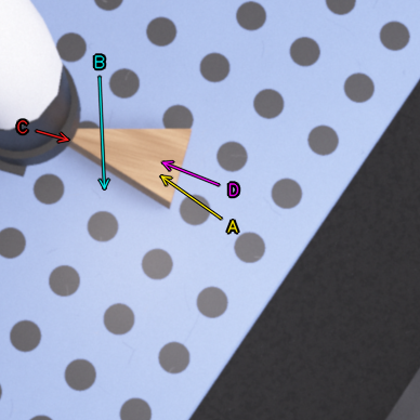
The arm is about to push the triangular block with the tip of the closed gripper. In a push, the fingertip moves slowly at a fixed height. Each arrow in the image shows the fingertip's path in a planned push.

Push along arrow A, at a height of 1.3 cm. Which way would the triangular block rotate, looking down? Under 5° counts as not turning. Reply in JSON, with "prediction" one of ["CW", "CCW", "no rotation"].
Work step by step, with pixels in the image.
The push goes from [221, 218] to [161, 176].
In the image, it goes mostly left.
The center of mass is at [138, 158].
The push's line passes through the center of mass.
Pushing left, through the center of mass, slides it with almost no turn.
Answer: {"prediction": "no rotation"}
